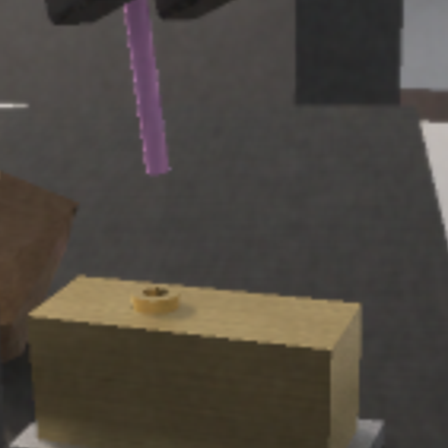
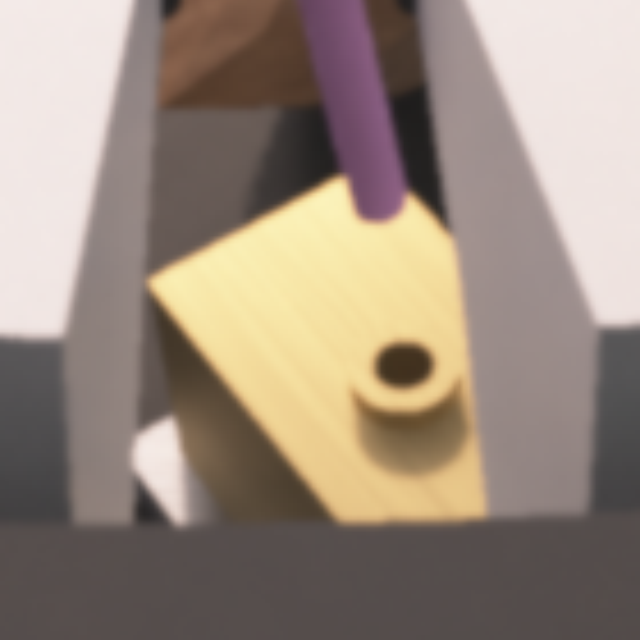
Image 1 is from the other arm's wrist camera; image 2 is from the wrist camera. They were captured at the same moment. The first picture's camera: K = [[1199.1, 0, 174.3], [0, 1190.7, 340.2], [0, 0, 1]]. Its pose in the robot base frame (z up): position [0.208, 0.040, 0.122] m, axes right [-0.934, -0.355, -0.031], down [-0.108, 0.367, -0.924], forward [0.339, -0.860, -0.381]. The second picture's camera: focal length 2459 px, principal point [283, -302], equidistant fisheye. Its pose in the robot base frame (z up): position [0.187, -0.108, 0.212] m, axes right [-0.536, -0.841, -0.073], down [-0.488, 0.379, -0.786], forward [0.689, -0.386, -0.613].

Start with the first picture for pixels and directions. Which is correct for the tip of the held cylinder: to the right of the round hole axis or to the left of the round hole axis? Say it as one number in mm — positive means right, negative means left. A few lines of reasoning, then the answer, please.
Bottom at [157, 170], round hole at [155, 292]
Gap along the axis ≈ 26.7 mm
Pushed straight in, it lands at [162, 298]
Its miss has a component of 6.7 px right
Scale that way ≈ 4.89 px/mm
Offset = 6.7 / 4.89 = 1.4 mm
So: 1.4

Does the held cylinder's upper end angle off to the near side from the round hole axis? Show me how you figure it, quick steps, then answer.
If it were straight, the held cylinder would be seen about 76° from end-on
It's seen about 72° from end-on
Its upper end leans 76 - 72 = 4° to the near side, so its bottom points to the far side
So: yes

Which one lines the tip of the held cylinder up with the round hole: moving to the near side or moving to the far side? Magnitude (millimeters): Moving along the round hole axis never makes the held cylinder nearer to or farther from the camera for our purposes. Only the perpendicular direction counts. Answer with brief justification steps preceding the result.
The first picture: bottom at [157, 170], round hole at [155, 292]
The second picture: bottom at [379, 203], round hole at [403, 365]
Let g be the gap along the axis, d the offset away from the first picture's camera, and s the offset to the right in the first picture
s ≈ 1.4 mm
In the first picture it looks 23.8 mm out along the axis: 0.94 g + 0.34 d = 23.8
In the second picture it looks -1.1 mm across the axis (right is positive): 0.59 d + 0.81 s = -1.1
Solving: g = 26.7 mm, d = -3.8 mm
So: far side, 3.8 mm
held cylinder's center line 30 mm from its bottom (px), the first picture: [137, 16]
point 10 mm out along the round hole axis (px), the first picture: [153, 246]
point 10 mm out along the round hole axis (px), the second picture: [399, 295]
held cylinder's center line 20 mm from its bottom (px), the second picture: [336, 28]
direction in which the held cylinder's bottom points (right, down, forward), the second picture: [0.18, 0.78, 0.60]
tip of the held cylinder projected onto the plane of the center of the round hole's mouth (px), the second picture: [393, 400]
